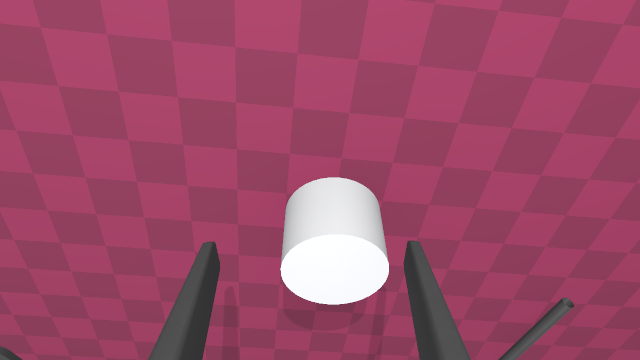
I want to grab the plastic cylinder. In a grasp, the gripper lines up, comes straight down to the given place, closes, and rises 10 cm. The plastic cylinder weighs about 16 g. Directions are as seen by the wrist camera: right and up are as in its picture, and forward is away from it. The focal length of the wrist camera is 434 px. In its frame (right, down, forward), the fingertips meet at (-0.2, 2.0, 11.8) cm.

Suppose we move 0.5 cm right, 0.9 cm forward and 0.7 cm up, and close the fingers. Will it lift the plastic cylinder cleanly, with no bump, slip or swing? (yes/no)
yes
